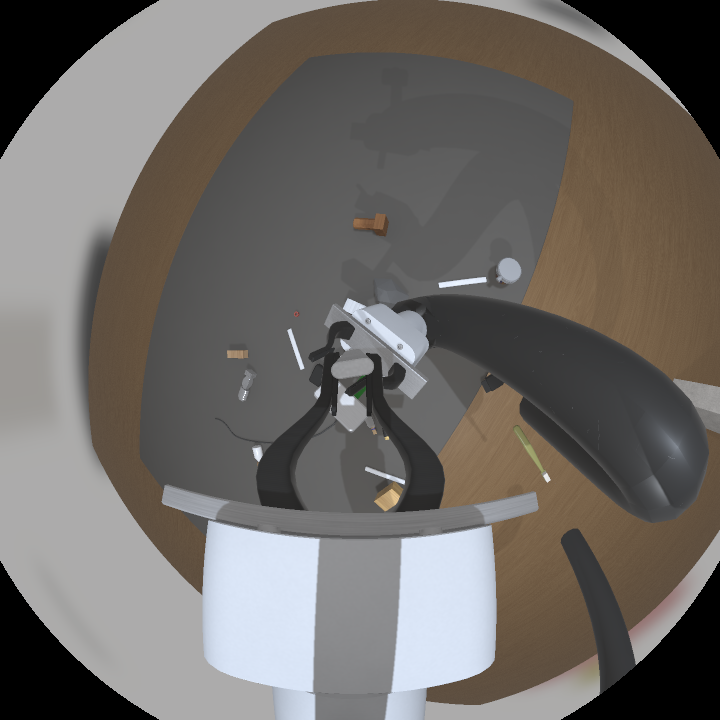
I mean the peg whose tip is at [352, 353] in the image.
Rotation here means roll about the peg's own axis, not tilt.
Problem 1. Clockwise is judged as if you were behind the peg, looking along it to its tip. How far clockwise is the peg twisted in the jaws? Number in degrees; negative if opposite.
-10
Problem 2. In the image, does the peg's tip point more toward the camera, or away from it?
away
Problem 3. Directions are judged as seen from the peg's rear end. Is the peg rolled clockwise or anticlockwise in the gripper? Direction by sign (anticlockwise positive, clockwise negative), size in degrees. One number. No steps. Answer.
10
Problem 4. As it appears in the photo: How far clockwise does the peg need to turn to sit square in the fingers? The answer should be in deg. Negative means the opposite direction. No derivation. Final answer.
10
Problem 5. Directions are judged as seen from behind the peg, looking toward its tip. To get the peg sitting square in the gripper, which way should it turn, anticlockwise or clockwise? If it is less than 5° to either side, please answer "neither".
clockwise
